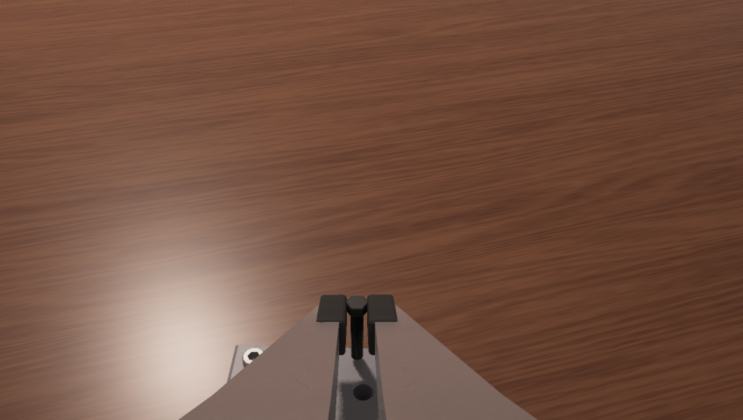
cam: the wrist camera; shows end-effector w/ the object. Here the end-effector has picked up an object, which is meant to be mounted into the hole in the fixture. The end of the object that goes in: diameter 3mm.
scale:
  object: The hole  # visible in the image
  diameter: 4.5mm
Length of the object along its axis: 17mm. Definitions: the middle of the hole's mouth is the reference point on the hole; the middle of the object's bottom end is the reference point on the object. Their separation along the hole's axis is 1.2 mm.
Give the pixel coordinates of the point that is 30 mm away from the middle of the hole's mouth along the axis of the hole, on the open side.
(363, 294)
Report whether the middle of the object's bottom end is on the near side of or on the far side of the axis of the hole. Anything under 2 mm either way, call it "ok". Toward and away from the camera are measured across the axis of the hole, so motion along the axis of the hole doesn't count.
Far side
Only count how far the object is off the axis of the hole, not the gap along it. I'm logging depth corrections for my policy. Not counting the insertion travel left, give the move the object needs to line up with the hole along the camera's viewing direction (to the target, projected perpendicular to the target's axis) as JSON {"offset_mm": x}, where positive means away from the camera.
{"offset_mm": -9.3}
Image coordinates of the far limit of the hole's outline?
(363, 382)
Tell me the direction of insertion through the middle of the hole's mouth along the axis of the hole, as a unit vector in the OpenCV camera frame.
[-0.01, 0.80, 0.60]
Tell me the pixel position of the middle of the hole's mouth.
(363, 390)
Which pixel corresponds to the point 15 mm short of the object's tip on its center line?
(357, 308)
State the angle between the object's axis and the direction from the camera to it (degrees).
43.1°
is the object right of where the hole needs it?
no
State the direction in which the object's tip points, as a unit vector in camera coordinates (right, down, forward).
[-0.01, 0.82, 0.57]
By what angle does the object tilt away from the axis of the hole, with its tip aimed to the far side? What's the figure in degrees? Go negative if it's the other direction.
-2.2
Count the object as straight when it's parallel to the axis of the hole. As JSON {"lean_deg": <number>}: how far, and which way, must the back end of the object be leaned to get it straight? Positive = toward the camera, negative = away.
{"lean_deg": 2.2}
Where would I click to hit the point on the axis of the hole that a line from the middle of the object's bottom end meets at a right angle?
(363, 387)
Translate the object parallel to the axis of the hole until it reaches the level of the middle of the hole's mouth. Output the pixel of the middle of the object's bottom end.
(357, 359)
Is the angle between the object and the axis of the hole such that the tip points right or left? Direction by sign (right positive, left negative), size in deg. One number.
-0.1
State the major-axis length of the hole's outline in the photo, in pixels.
20 px
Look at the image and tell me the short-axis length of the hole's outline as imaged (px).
16 px
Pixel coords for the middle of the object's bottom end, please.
(357, 355)
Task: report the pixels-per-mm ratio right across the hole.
4.4
